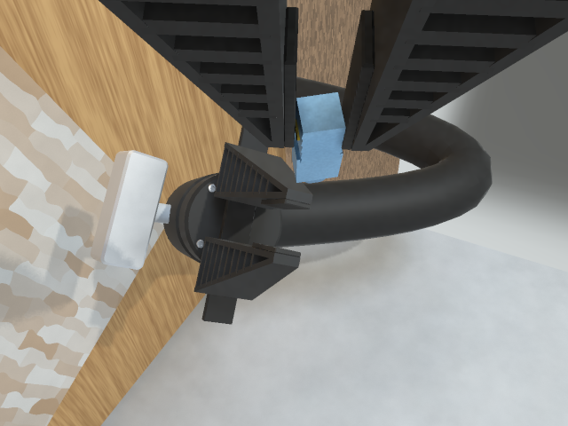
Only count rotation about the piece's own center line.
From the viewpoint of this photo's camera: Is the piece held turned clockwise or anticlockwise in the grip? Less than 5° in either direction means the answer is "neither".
anticlockwise
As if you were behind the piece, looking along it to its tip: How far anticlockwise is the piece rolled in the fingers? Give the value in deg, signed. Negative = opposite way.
+11
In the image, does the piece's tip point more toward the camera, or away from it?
away
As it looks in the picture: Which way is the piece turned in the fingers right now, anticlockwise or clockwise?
anticlockwise
